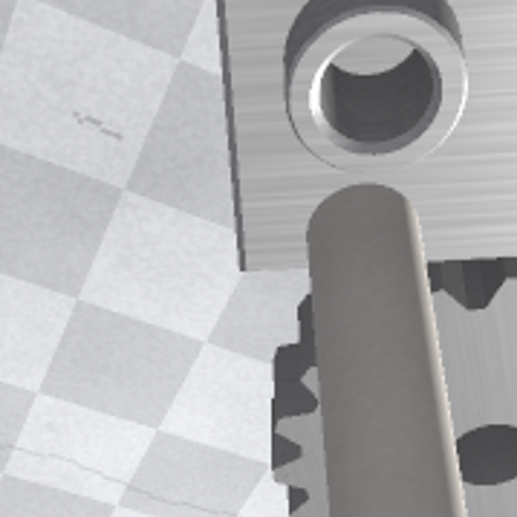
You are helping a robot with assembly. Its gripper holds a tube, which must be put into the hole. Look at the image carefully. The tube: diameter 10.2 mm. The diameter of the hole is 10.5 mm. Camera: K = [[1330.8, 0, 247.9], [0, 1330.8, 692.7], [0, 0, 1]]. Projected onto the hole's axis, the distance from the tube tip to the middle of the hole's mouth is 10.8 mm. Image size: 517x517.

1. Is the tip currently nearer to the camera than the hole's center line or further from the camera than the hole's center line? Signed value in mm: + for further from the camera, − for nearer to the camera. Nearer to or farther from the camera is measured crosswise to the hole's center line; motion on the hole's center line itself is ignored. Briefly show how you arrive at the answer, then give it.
Tip at (362, 233), hole at (376, 96)
Gap along the axis ≈ 10.8 mm
Pushed straight in, it lands at (356, 159)
Its miss has a component of 59.9 px further from the camera
Scale that way ≈ 9.62 px/mm
Offset = 59.9 / 9.62 = 6.2 mm
Answer: 6.2
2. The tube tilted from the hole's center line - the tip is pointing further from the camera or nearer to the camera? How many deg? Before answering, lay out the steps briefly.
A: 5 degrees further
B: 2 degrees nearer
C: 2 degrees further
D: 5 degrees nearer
If it were straight, the tube would be seen about 38° from end-on
It's seen about 36° from end-on
Its back end leans 38 - 36 = 2° nearer to the camera, so its tip points further from the camera
Answer: C
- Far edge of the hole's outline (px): (380, 147)
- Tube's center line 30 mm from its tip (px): (392, 471)
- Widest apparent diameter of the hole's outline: 117 px
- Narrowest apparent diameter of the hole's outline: 103 px
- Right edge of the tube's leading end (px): (419, 225)
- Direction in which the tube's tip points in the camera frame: [-0.03, -0.82, 0.58]
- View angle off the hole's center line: 33 degrees
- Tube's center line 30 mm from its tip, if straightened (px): (382, 480)
